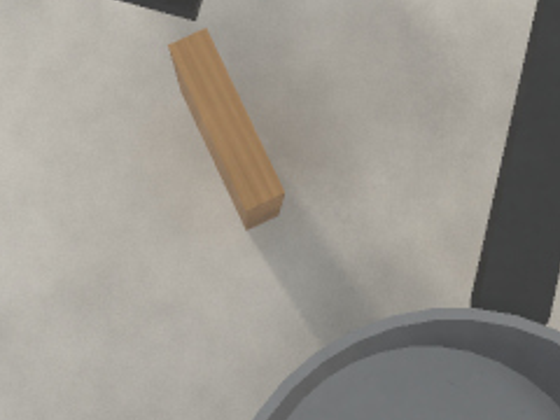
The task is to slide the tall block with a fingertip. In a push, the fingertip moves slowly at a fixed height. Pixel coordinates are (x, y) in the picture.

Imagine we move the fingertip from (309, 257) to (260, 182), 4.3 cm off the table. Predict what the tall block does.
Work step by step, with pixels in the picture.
In the picture, it goes mostly up.
The center of mass is at (227, 137).
The push's line passes through the center of mass.
Pushing up, through the center of mass, slides it with almost no turn.
Answer: It slides along with almost no turn.
